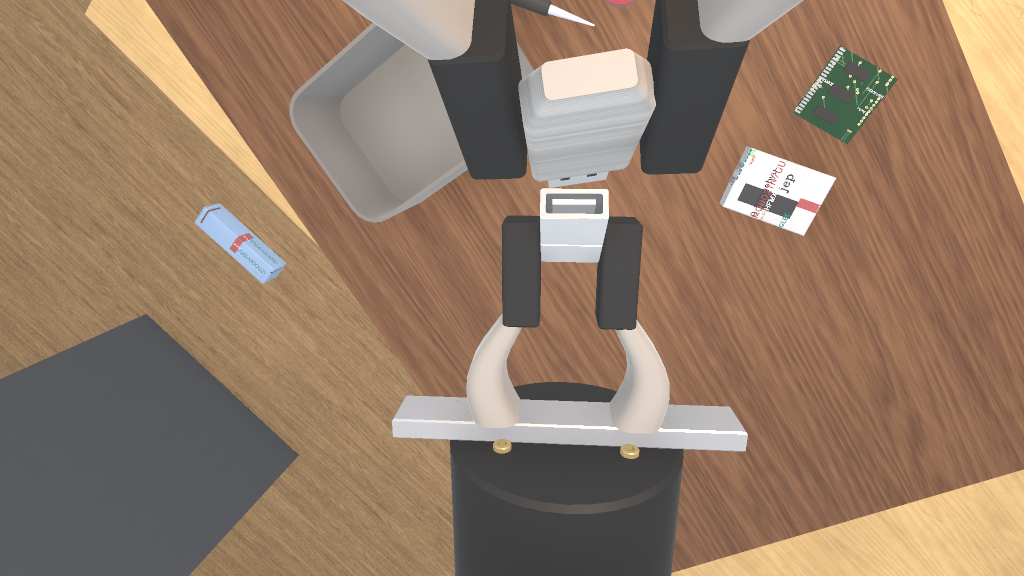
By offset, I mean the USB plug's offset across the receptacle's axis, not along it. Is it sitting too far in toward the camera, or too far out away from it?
Too far out away from it
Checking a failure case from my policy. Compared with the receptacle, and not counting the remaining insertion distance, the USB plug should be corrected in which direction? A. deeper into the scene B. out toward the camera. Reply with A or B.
B
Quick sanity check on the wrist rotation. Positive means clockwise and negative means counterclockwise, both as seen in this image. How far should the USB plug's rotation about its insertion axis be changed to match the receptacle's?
9°
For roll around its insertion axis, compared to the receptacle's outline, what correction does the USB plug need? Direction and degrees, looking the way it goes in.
Clockwise 9°
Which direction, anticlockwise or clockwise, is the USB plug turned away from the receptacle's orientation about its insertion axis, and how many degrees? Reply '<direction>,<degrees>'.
anticlockwise,9
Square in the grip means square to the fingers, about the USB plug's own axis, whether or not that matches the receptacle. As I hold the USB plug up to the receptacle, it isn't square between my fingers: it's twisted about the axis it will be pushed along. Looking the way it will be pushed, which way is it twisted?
Counterclockwise
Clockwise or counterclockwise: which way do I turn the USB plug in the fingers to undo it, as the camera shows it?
clockwise
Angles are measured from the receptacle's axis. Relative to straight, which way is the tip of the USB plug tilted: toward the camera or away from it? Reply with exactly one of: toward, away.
away
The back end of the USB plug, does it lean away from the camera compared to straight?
No
